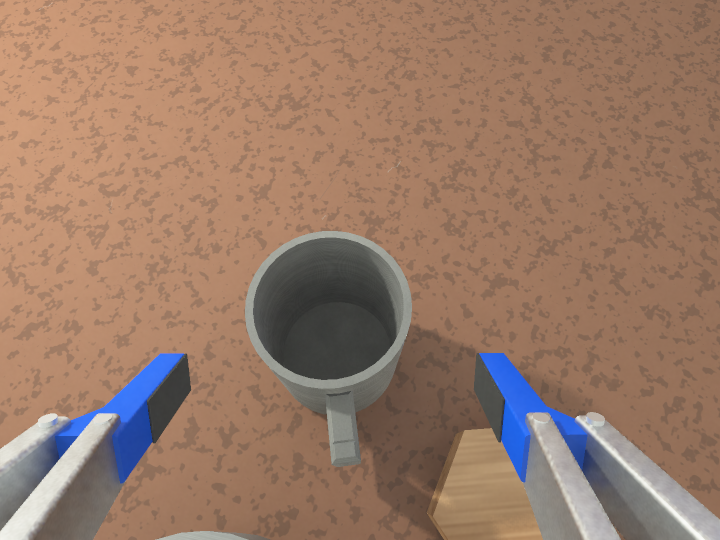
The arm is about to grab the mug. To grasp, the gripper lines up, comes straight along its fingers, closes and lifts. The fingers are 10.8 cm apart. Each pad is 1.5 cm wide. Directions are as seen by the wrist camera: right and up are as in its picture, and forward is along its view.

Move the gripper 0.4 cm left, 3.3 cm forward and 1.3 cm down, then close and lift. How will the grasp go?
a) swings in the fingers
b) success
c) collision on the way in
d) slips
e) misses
b
